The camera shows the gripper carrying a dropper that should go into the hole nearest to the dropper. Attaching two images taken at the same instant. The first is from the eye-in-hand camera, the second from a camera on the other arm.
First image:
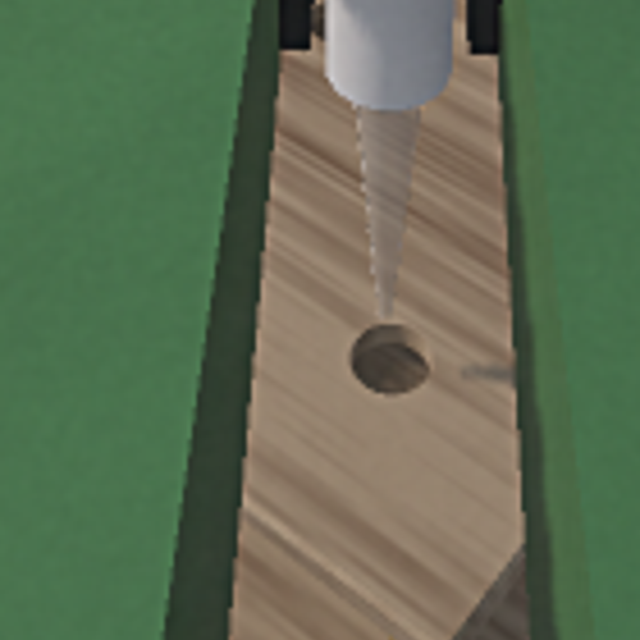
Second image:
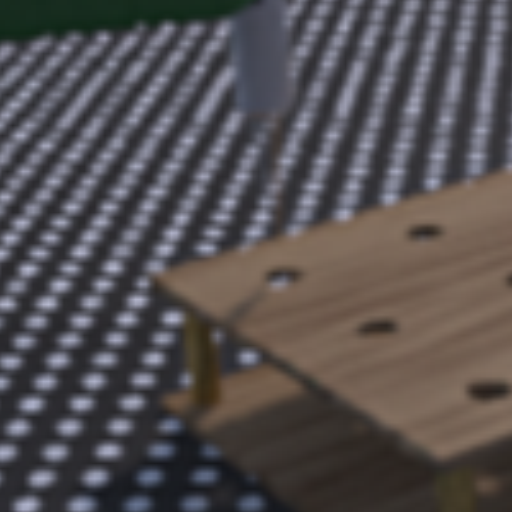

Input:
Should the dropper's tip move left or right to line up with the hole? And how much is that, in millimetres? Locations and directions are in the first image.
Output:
1 mm right

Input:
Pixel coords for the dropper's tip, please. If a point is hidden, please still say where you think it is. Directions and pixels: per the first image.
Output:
(384, 312)

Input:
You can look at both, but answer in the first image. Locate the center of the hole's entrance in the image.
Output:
(391, 358)

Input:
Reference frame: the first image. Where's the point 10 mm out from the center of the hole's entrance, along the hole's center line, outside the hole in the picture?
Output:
(393, 255)

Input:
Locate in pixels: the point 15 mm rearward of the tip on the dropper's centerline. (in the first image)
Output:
(387, 150)

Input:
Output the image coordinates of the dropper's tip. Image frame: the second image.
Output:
(278, 243)

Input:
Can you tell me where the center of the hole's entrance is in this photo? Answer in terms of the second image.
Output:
(283, 275)

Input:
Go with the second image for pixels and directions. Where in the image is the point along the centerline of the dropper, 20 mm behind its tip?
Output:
(266, 119)

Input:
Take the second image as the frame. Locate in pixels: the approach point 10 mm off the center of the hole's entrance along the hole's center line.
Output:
(278, 215)

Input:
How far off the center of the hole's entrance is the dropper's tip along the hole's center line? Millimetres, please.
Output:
5 mm

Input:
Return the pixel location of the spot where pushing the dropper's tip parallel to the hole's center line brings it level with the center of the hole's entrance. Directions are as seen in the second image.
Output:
(281, 274)

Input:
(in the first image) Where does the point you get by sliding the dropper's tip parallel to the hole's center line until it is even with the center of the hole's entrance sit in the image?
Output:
(383, 366)
